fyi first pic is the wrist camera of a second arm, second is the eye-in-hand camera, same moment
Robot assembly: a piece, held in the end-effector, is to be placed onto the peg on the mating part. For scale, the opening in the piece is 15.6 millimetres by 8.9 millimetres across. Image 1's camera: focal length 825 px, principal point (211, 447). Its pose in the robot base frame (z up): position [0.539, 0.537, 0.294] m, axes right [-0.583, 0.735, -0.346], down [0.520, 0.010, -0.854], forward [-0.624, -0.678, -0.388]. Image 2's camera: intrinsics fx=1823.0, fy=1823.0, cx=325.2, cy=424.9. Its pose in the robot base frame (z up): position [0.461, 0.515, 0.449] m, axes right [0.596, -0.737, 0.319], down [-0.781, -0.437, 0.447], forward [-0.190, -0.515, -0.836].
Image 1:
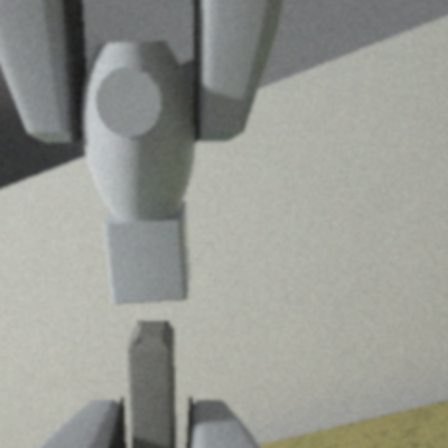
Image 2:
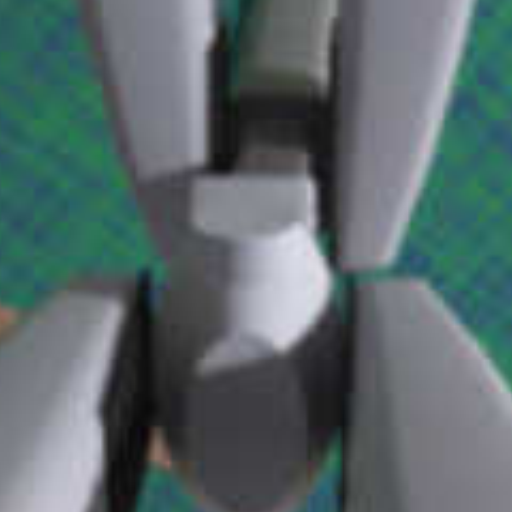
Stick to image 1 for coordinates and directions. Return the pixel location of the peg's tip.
(151, 329)

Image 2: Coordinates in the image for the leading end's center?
(252, 261)

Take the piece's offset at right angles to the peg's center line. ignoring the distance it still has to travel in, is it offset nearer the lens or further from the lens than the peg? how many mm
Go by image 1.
nearer the lens, 3.9 mm

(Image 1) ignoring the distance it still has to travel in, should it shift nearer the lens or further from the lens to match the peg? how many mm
further from the lens, 3.9 mm

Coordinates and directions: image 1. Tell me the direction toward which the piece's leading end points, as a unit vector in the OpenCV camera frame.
[0.05, 0.90, 0.43]

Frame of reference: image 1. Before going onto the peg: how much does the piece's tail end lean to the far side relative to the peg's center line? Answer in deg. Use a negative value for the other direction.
0.3

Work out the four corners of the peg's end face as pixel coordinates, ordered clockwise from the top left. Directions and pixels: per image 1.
(137, 319), (169, 319), (166, 339), (131, 339)

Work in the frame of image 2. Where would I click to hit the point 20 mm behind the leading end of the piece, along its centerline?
(249, 332)

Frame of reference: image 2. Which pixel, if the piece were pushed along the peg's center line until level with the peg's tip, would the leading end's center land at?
(257, 232)

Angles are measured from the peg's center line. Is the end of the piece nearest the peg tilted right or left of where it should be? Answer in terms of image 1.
right

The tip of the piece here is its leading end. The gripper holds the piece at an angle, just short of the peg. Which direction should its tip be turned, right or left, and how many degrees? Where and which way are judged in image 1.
Left, 3.0 degrees

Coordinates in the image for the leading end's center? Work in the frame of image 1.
(153, 288)

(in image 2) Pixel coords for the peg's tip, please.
(264, 262)

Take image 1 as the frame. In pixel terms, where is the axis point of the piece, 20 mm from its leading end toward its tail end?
(143, 178)

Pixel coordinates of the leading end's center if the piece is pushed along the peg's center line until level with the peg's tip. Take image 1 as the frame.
(154, 335)

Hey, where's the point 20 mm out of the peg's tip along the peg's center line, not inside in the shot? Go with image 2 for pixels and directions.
(254, 329)

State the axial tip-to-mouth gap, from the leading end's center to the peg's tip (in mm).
9.3
